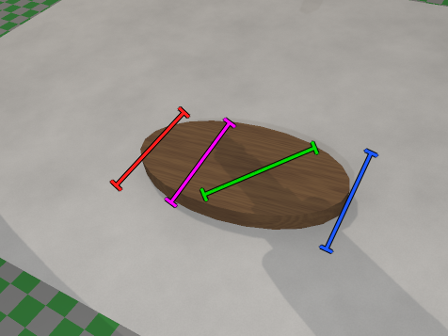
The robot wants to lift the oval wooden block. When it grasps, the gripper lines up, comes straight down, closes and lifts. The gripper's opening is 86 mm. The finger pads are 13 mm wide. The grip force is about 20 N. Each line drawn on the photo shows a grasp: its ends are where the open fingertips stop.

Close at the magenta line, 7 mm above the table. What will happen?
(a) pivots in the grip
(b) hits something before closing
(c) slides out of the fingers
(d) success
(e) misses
d
